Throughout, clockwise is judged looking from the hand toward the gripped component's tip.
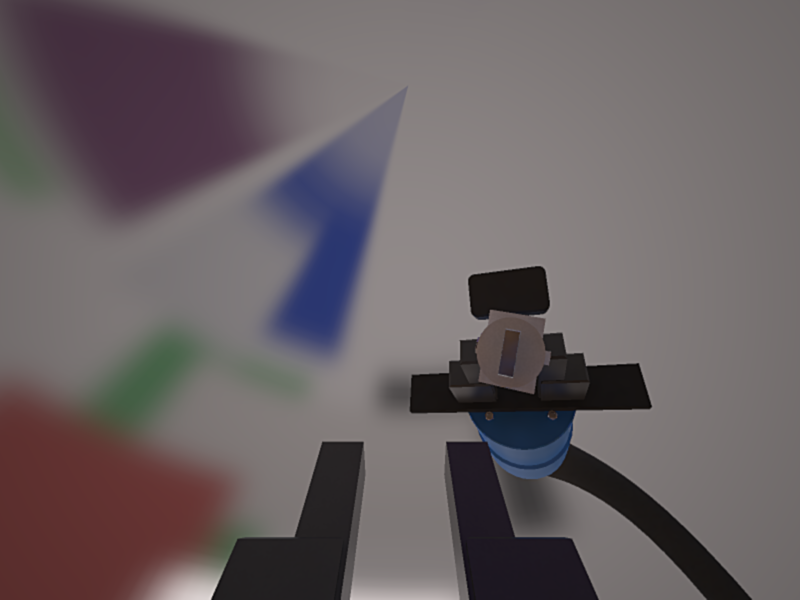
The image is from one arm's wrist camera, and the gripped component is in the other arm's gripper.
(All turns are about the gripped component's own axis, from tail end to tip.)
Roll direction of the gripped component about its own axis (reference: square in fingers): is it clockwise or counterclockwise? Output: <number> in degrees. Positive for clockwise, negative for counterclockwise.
-15

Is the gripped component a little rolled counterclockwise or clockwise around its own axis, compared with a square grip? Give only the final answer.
counterclockwise
